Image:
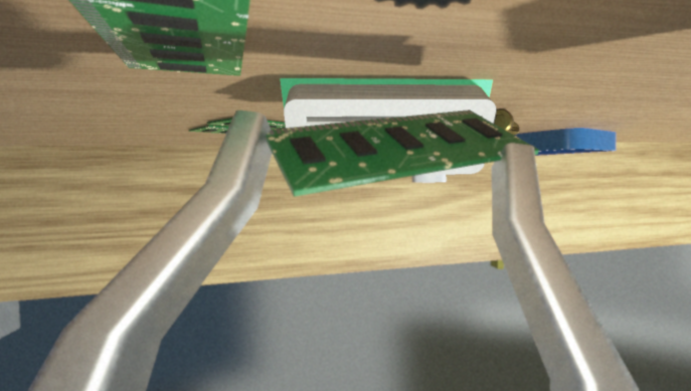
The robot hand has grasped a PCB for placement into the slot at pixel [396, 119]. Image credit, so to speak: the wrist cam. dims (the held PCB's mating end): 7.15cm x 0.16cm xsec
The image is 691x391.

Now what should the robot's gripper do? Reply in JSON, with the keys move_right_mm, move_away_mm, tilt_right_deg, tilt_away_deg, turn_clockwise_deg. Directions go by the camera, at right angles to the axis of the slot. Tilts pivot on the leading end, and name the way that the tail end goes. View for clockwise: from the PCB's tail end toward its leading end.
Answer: {"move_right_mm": 6.5, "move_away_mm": 16.7, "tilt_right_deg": -20, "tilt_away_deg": -1, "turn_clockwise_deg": -3}
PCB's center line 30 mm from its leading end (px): x=424, y=161
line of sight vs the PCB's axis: 33 deg
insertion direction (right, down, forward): [-0.13, -0.58, 0.80]
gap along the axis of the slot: 31.0 mm
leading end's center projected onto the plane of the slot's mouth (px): x=371, y=84
